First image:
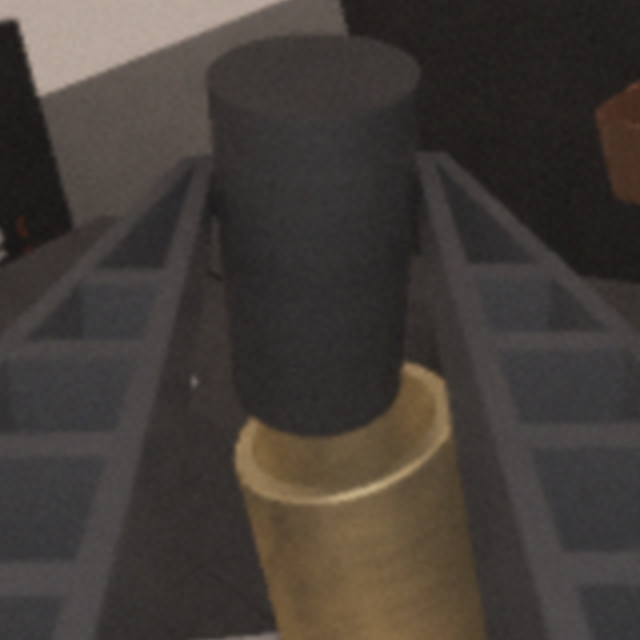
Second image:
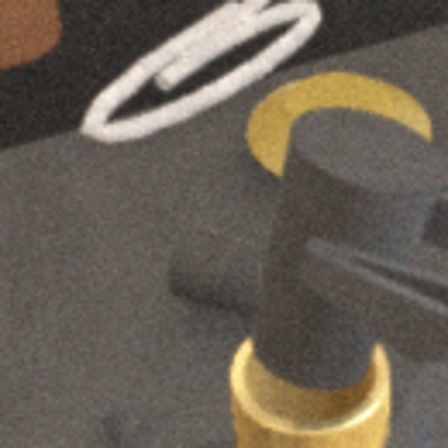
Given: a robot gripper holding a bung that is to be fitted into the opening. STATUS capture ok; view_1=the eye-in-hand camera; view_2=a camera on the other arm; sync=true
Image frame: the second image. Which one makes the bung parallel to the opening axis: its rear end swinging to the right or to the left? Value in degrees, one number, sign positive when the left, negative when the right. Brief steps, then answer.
Tip at (310, 350)
30 mm back along its center line: (354, 197)
If it were straight, that would be at (305, 211)
The difference has a component of 49.8 px to the right
At about 6.71 px/mm, that's 49.8 / 6.71 = 7.4 mm
Its rear end leans asin(7.4 / 30) = 14° that way, so its tip points to the left
Answer: 14
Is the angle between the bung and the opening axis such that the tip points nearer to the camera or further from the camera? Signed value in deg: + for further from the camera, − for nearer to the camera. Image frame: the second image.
-8
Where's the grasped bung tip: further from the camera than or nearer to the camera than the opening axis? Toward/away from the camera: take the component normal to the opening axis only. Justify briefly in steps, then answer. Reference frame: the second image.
The second image: tip at (310, 350), opening at (310, 371)
The first image: tip at (317, 374), opening at (343, 422)
Let g be the gap along the axis, d the offset away from the second image's camera, and s the offset to the right in the second image
s ≈ 0.1 mm
In the second image it looks 3.4 mm out along the axis: 0.68 g + 0.74 d = 3.4
In the first image it looks -1.6 mm across the axis (right is positive): 0.96 d + 0.27 s = -1.6
Solving: g = 6.8 mm, d = -1.7 mm
Answer: Nearer
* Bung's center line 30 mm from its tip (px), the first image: (314, 144)
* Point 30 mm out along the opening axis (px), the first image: (283, 186)
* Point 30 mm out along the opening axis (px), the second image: (305, 238)
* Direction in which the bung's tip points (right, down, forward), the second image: [-0.27, 0.76, 0.60]
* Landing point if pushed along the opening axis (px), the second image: (311, 379)
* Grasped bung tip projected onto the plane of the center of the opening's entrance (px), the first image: (331, 429)
